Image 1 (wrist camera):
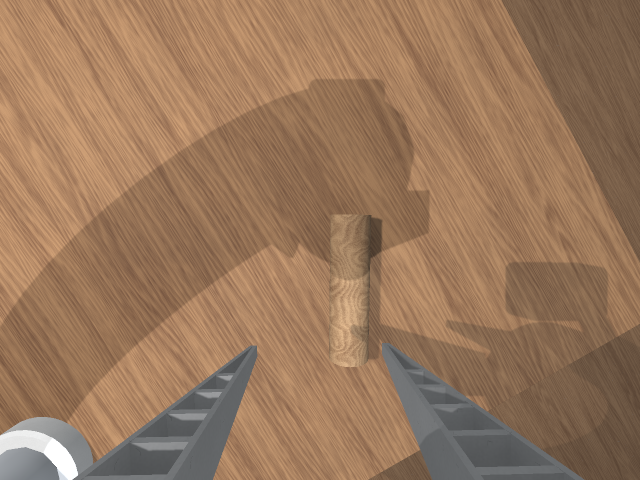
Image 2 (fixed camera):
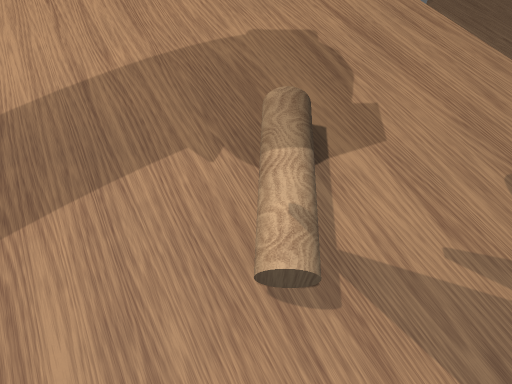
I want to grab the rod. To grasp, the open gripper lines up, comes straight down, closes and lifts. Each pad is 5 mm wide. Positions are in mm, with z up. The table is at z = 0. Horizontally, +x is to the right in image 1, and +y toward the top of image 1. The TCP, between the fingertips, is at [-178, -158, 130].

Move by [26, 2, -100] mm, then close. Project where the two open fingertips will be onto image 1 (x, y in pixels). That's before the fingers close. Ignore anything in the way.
[314, 292] and [386, 290]

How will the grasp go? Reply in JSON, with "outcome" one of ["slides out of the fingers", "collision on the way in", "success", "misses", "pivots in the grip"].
{"outcome": "slides out of the fingers"}
